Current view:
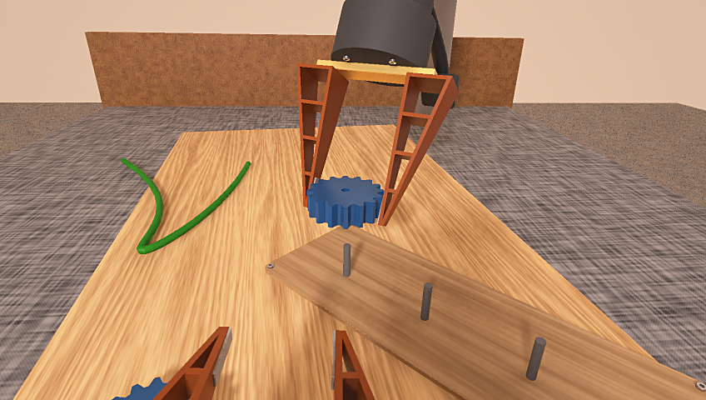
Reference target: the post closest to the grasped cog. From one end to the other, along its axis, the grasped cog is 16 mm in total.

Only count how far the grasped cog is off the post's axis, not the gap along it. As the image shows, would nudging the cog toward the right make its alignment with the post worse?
No

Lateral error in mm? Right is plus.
-1.5 mm

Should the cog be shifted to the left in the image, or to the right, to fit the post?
It should be shifted to the right.

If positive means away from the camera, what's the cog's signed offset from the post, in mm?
-5.2 mm

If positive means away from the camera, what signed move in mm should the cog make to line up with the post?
+5.2 mm

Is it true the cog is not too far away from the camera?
Yes
